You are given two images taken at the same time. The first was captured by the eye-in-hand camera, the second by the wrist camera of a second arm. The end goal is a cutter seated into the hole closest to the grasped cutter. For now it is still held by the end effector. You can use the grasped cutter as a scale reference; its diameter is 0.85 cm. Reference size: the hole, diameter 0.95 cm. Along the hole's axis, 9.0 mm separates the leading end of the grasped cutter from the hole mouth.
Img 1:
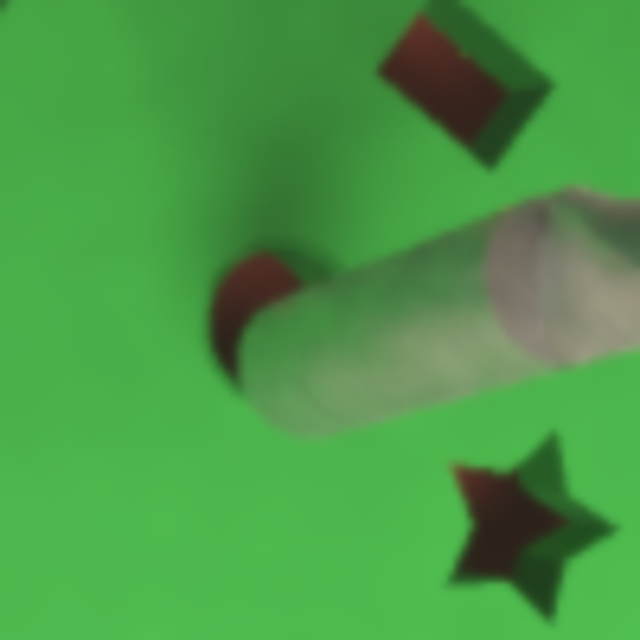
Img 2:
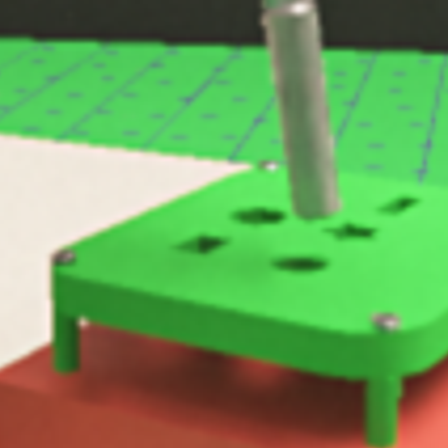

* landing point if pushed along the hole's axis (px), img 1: [252, 365]
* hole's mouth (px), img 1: [283, 324]
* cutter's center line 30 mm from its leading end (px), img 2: [293, 41]
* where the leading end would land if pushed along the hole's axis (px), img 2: [316, 265]
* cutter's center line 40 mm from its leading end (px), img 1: [608, 263]
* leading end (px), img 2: [317, 215]
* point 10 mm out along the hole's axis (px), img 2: [301, 206]
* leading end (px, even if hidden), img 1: [300, 368]
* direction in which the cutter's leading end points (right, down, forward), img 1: [-0.31, 0.24, 0.92]
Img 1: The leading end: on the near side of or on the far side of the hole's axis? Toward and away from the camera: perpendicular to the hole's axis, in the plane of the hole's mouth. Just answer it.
near side
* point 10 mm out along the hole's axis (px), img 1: [337, 325]
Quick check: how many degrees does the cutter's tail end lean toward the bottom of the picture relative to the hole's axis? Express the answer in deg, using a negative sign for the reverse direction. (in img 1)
-9
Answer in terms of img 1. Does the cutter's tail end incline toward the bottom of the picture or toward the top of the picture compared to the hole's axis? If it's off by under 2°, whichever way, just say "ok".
up
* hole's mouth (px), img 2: [300, 262]
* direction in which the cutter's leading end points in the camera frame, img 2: [0.15, 0.95, 0.29]
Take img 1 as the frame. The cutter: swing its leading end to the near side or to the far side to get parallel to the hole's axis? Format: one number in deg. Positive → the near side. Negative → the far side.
-2
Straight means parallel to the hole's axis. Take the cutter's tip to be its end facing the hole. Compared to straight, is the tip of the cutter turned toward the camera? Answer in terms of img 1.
Yes
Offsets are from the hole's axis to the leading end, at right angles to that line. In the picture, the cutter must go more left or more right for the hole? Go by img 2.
More left
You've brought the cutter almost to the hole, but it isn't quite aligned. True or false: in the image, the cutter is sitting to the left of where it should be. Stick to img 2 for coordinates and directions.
False
